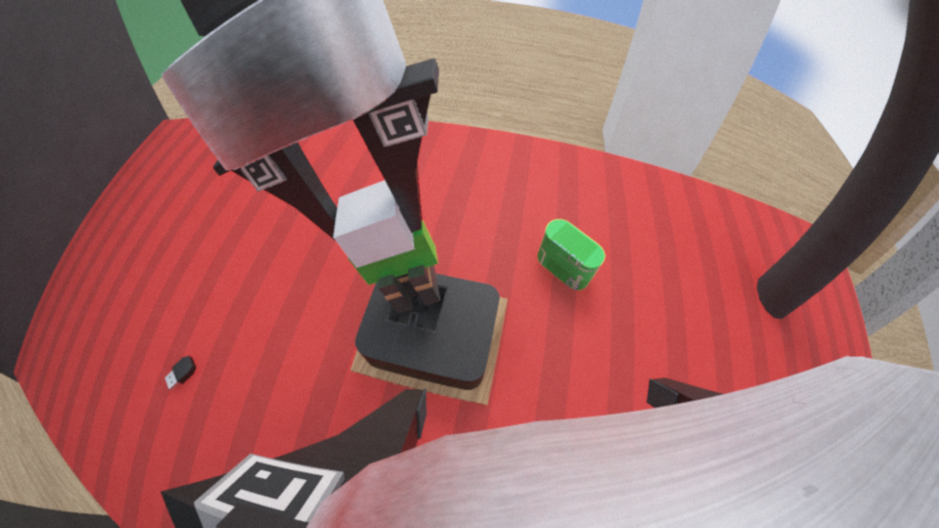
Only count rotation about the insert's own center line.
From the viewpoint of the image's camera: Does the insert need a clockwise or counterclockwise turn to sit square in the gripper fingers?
clockwise

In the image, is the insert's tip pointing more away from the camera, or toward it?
away
